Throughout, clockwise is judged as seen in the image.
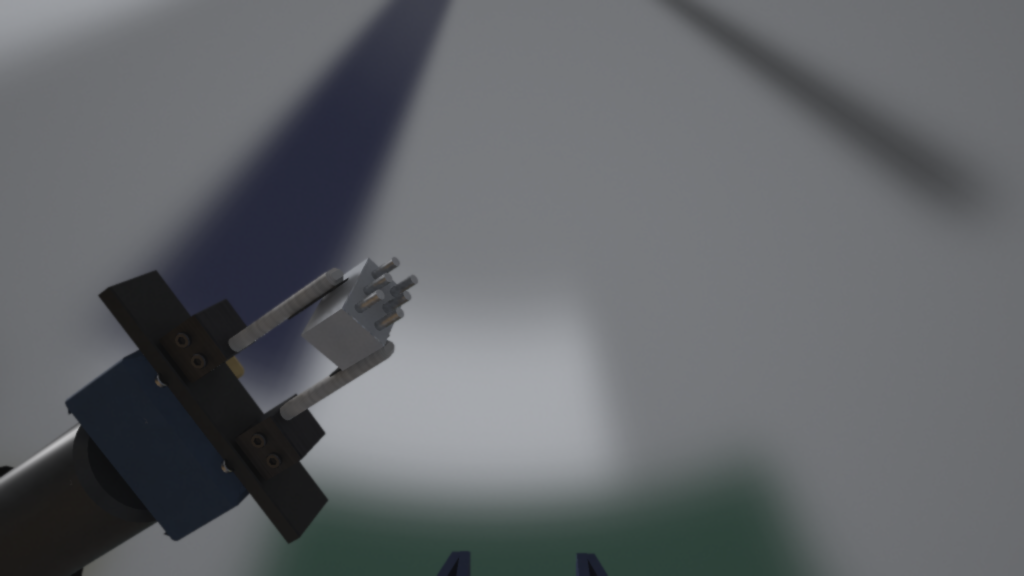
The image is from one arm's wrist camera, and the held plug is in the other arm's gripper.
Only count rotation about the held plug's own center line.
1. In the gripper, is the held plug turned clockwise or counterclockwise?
Counterclockwise

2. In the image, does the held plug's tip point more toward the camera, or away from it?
Toward
